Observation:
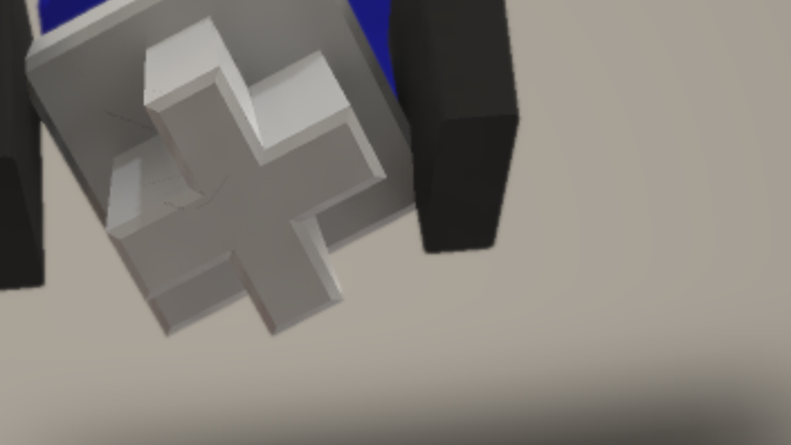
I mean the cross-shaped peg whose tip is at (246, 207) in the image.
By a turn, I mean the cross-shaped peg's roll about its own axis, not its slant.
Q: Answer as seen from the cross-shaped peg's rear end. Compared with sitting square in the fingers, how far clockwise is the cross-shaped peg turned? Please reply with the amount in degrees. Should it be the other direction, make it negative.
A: 23

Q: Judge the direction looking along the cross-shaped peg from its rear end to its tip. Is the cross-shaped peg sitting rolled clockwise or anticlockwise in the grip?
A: Clockwise

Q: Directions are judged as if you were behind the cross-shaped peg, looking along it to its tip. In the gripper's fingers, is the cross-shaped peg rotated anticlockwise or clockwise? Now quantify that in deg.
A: 23° clockwise

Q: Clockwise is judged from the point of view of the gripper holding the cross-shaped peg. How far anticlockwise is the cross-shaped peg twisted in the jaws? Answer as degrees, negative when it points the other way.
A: -23
